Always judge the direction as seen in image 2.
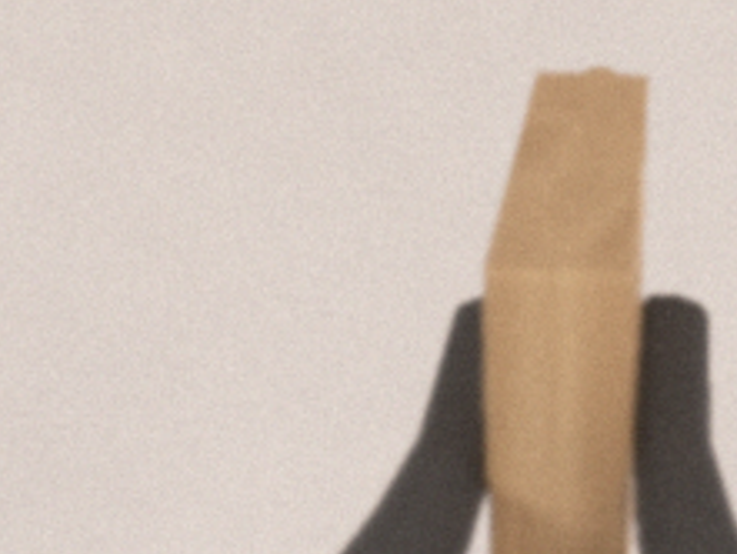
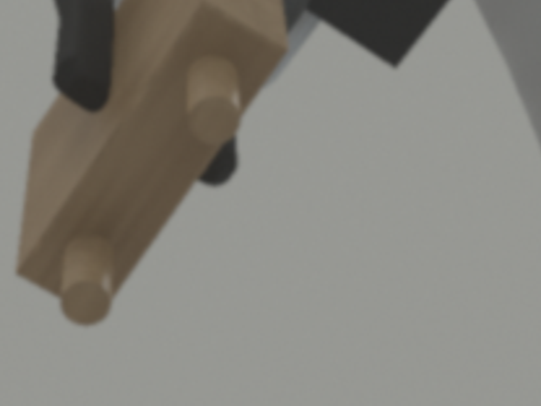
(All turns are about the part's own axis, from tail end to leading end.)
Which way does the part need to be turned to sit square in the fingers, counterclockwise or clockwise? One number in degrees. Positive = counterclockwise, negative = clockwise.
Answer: -2

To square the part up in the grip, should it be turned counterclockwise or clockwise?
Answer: clockwise

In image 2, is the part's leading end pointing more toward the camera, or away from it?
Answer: toward
